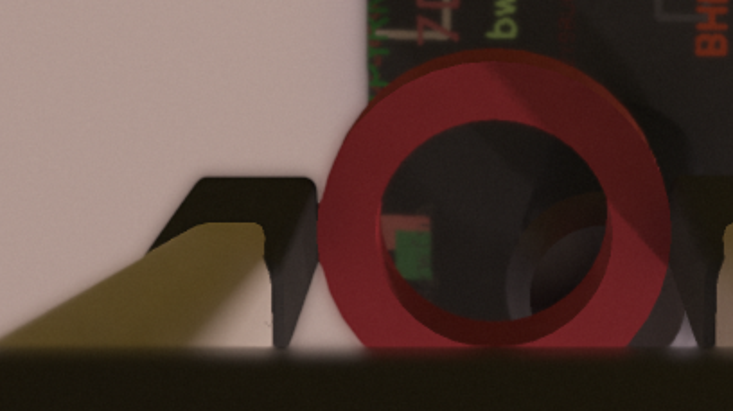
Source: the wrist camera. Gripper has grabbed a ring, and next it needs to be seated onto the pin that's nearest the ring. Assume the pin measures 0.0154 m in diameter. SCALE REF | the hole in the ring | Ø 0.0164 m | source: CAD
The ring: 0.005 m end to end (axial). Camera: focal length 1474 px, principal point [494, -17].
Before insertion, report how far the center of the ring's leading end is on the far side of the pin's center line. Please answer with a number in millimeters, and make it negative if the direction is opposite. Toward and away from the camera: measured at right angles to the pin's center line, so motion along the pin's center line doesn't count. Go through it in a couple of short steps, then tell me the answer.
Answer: Leading end at [494, 213], pin at [607, 300]
Gap along the axis ≈ 1.5 mm
Pushed straight on, it lands at [496, 207]
Its miss has a component of 62.6 px to the near side
Scale that way ≈ 13.05 px/mm
Offset = 62.6 / 13.05 = 4.8 mm
Answer: -4.8
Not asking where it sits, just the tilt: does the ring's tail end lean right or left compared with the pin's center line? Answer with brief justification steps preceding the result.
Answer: Leading end at [494, 213]
10 mm back along its center line: [494, 259]
If it were straight, that would be at [476, 258]
The difference has a component of 17.7 px right
At about 15.23 px/mm, that's 17.7 / 15.23 = 1.2 mm
Its tail end leans asin(1.2 / 10) = 7° that way, so its leading end points left
Answer: Right
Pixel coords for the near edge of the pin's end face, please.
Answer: [625, 228]
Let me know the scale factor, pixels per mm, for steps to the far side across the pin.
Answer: 13.0
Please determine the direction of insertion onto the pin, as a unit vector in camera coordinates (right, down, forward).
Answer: [0.12, -0.14, 0.98]
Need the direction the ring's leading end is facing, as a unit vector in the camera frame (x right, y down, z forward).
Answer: [0.00, -0.15, 0.99]
